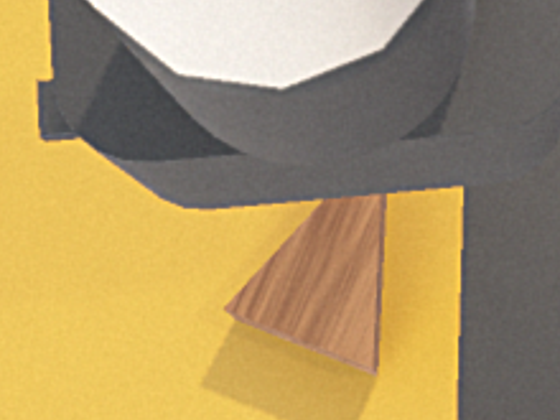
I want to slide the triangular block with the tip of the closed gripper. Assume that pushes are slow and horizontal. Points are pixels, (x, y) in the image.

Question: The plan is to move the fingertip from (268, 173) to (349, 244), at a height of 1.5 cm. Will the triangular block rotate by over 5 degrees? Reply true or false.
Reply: true
